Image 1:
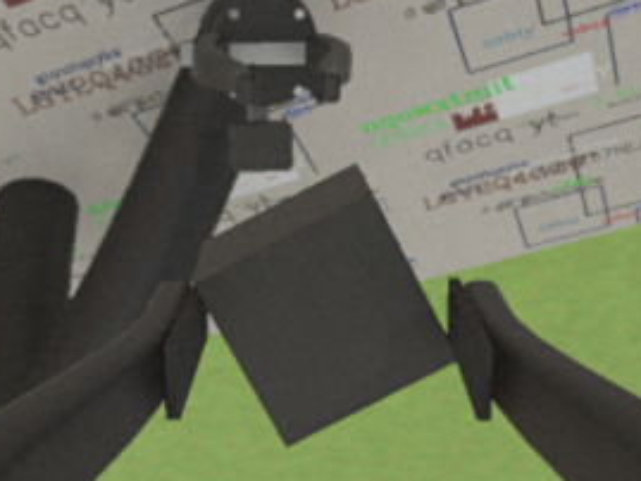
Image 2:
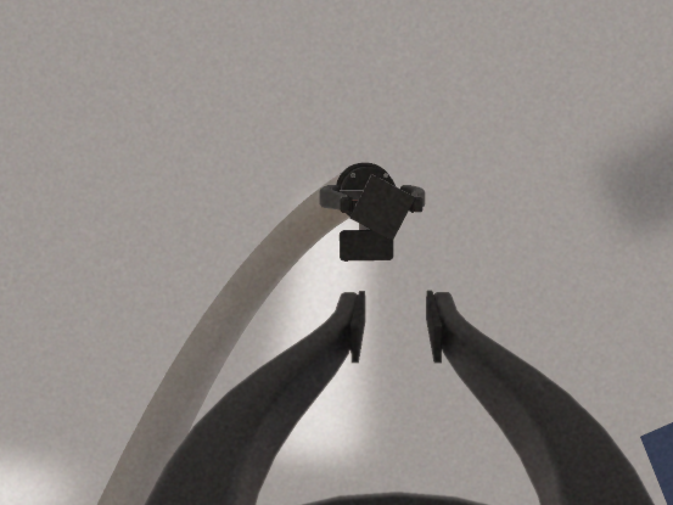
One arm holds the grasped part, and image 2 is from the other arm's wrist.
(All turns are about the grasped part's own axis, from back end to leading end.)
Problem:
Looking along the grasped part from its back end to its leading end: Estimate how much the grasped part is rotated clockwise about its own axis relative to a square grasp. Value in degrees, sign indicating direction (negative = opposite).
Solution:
-27
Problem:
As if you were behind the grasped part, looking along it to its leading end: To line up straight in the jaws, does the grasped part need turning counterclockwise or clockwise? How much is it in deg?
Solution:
clockwise, 27°
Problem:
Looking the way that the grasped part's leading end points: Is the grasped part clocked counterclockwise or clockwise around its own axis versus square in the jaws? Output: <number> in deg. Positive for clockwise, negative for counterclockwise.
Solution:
-27
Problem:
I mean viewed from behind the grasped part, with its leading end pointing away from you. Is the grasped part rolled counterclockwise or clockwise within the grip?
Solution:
counterclockwise
